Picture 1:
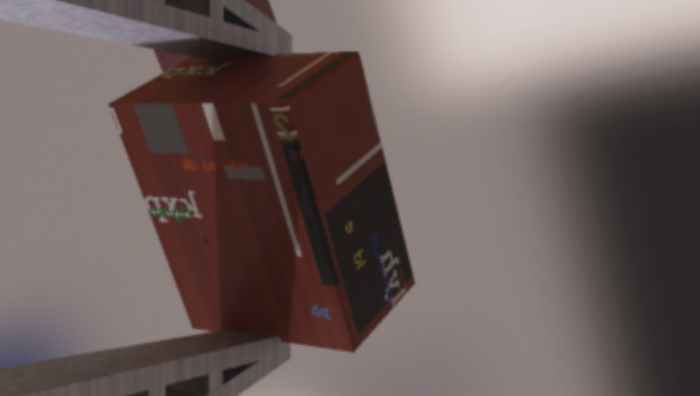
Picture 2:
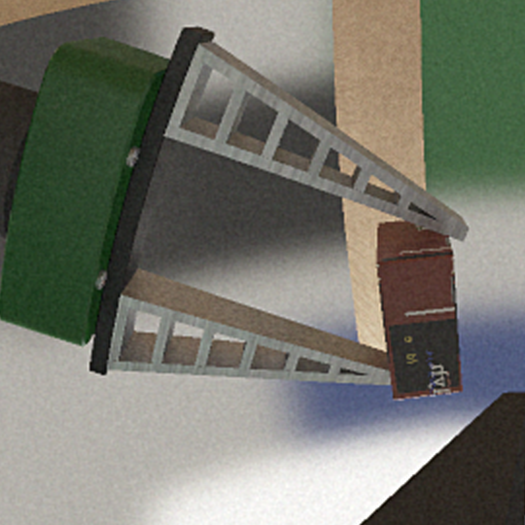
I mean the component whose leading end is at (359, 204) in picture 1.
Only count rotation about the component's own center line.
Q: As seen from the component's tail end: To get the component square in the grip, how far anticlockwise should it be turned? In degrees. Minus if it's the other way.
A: 28

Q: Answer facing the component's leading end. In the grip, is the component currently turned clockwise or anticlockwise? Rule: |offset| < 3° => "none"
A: anticlockwise

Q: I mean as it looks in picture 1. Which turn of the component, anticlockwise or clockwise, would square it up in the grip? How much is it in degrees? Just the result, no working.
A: clockwise, 28°

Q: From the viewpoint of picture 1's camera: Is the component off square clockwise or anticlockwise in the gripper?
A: anticlockwise
